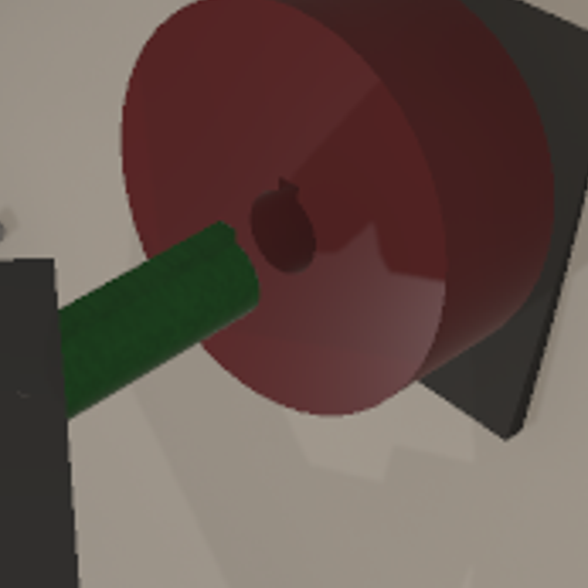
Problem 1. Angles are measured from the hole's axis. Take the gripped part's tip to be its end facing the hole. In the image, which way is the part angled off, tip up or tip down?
Tip up
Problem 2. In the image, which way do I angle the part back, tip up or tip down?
Tip down
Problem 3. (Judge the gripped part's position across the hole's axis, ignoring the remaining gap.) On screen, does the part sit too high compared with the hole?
No
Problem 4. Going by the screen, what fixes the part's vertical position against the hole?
Bring it higher
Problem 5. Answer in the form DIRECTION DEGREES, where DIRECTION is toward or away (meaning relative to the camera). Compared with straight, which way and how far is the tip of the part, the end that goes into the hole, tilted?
toward 9
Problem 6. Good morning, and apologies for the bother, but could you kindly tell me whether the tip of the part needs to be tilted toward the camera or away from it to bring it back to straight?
Away
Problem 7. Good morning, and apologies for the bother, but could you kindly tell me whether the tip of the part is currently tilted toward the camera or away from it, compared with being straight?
Toward
